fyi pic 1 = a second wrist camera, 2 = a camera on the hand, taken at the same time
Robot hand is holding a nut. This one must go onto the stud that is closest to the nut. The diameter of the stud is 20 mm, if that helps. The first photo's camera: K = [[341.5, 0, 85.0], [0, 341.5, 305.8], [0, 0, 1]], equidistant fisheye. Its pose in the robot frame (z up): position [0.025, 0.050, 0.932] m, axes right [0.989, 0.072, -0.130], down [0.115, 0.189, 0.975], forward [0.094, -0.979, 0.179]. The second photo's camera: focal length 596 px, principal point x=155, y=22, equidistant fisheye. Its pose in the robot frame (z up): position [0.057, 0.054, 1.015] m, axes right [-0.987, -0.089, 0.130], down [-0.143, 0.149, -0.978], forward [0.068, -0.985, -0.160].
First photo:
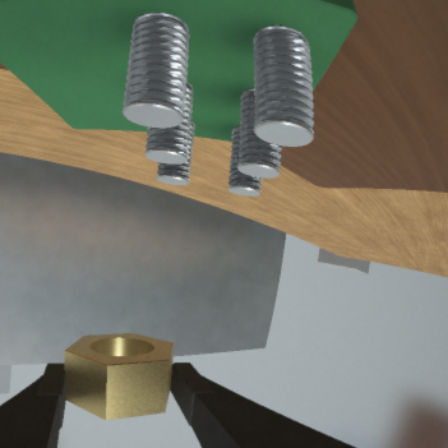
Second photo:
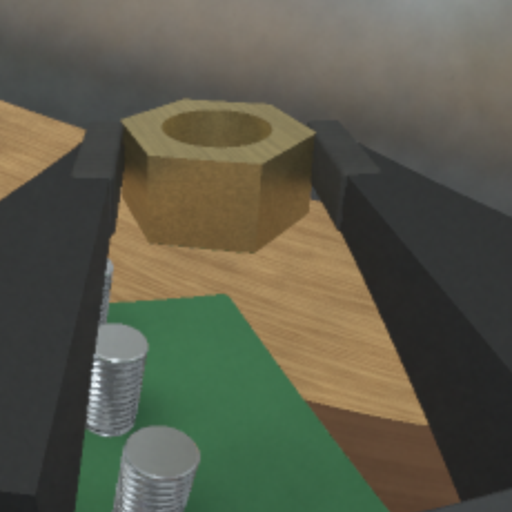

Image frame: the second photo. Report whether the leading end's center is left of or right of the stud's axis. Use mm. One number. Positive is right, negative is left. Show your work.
Leading end at x=213, y=208, stud at x=162, y=450
Gap along the axis ≈ 73.8 mm
Pushed straight on, it lands at x=162, y=451
Its miss has a component of 0.1 px right
Scale that way ≈ 3.94 px/mm
Offset = 0.1 / 3.94 = 0.0 mm
Final answer: 0.0

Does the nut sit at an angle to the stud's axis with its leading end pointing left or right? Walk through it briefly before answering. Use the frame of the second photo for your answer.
Leading end at x=213, y=208
10 mm back along its center line: x=215, y=161
If it were straight, that would be at x=222, y=161
The difference has a component of 6.6 px left
At about 5.27 px/mm, that's 6.6 / 5.27 = 1.3 mm
Its back end leans asin(1.3 / 10) = 7° that way, so its leading end points right
Final answer: Right
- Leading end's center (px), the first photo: x=121, y=346
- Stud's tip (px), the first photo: x=152, y=117
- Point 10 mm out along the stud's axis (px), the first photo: x=149, y=146
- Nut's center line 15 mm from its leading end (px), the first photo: x=120, y=389
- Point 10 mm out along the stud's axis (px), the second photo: x=168, y=426
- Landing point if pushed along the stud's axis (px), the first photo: x=153, y=117
